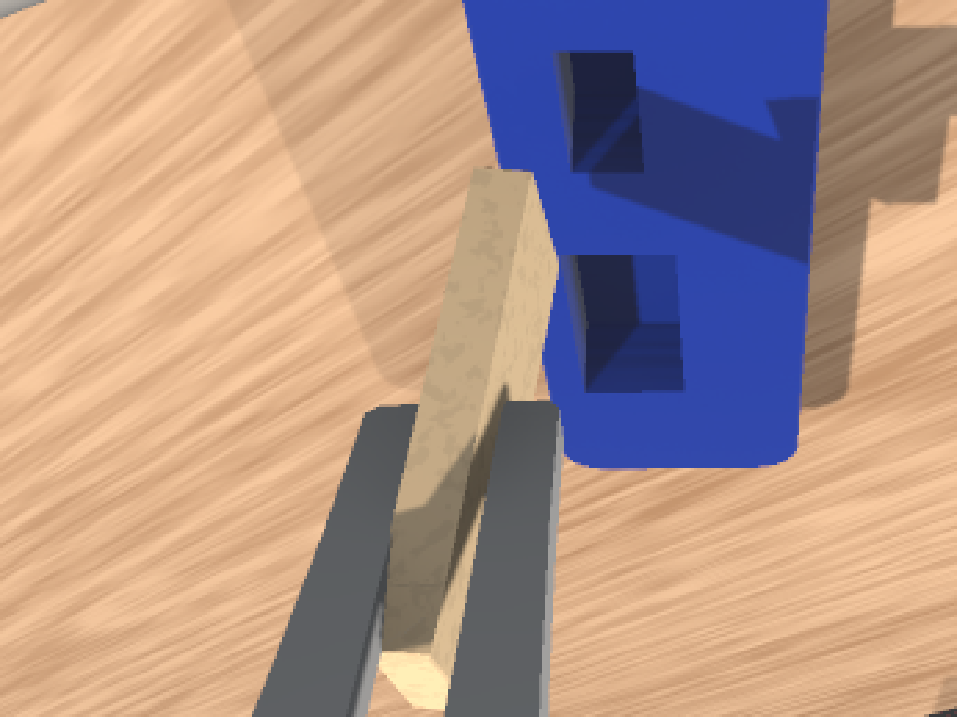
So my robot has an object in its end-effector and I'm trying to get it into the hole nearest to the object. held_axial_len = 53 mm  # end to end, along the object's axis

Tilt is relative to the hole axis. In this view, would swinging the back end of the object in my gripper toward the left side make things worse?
Yes
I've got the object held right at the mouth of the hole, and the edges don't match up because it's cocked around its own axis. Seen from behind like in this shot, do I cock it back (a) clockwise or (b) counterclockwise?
a
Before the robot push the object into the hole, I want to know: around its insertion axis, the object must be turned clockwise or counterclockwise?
Clockwise
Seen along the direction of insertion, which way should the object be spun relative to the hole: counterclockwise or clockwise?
It should be spun clockwise.
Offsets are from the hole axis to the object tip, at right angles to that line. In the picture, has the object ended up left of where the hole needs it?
Yes
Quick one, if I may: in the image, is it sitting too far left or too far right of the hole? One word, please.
left
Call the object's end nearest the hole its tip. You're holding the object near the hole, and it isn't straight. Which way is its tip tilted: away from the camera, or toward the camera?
toward
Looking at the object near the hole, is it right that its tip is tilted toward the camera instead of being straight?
Yes
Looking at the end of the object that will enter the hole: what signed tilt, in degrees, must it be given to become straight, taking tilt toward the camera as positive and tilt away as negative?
-4°
